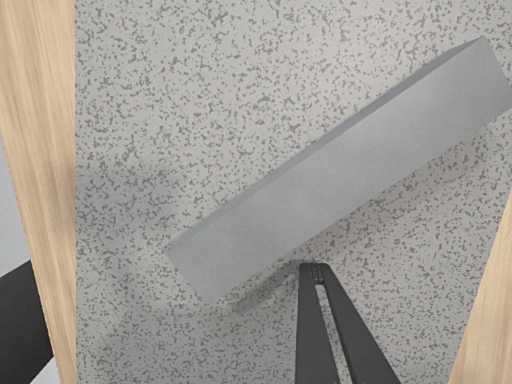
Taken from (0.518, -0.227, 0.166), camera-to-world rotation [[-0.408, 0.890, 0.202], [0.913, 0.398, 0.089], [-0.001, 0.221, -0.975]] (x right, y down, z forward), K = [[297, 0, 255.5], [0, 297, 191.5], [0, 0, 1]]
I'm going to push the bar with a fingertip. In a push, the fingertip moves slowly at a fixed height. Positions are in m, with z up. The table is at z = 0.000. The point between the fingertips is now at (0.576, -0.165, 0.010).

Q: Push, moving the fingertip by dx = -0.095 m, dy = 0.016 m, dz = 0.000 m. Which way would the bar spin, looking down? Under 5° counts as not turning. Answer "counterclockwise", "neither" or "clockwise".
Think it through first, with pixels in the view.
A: The push goes from (313, 265) to (424, 121).
In the view, it goes mostly up.
The center of mass is at (326, 179).
The push's line passes right of the center of mass.
Pushing up, right of the center of mass, turns it counterclockwise.
Answer: counterclockwise

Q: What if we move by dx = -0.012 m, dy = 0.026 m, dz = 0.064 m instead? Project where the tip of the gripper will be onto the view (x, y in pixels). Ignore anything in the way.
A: (425, 346)

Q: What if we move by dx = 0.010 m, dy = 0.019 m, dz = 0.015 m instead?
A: (343, 307)

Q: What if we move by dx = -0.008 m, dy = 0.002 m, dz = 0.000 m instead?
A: (323, 254)
